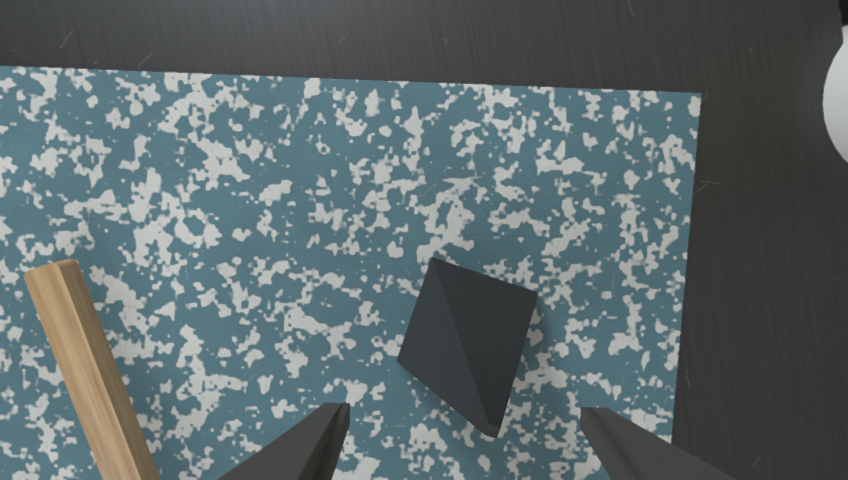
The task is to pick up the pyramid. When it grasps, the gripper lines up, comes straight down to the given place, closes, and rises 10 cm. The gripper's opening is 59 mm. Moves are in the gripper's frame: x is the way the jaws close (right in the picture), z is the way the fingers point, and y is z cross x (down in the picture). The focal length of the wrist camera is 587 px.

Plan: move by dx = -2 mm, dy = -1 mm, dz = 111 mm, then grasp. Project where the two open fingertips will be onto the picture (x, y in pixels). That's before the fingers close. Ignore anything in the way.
(380, 312) and (513, 314)

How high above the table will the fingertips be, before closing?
48 mm

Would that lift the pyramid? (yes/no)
no
